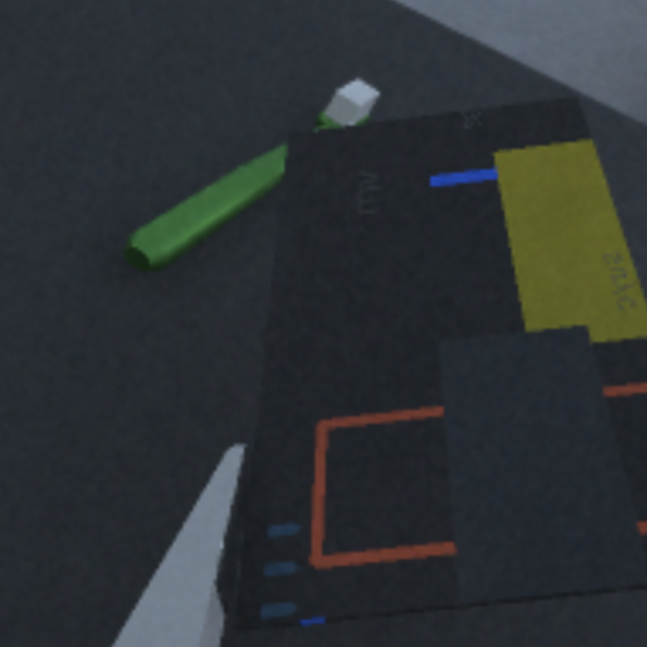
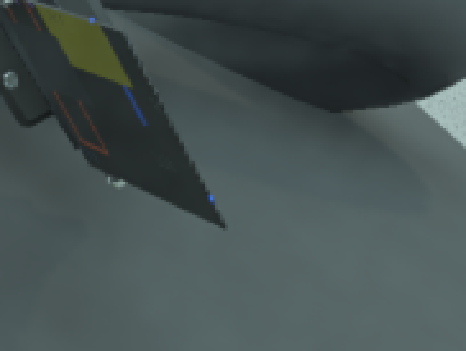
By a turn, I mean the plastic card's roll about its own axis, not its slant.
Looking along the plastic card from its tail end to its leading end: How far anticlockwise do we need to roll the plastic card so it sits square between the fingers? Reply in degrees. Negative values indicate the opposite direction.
-2

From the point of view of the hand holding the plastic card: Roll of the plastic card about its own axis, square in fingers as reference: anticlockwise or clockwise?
anticlockwise

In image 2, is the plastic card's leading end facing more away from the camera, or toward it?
toward
